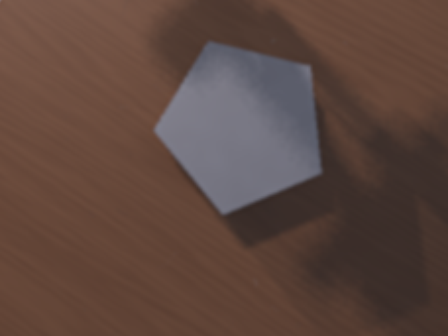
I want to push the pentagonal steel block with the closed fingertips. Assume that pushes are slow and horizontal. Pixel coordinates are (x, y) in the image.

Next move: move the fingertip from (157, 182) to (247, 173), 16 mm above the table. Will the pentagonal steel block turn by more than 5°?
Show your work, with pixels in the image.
In the image, it goes mostly right.
The center of mass is at (239, 122).
The push's line passes below the center of mass.
Pushing right, below the center of mass, turns it counterclockwise.
Answer: Yes.
